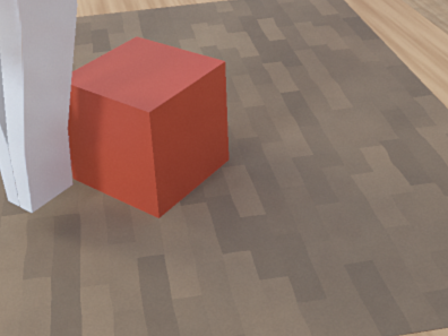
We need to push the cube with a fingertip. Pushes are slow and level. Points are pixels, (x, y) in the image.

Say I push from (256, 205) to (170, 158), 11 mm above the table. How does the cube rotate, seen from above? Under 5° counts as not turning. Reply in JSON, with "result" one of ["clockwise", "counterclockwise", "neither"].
{"result": "neither"}
